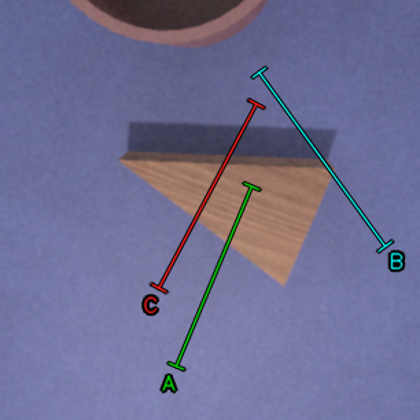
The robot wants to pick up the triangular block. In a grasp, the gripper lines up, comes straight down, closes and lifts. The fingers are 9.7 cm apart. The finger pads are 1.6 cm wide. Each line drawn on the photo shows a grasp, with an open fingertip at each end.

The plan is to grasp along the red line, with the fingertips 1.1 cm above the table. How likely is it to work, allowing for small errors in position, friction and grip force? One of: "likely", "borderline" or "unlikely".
likely
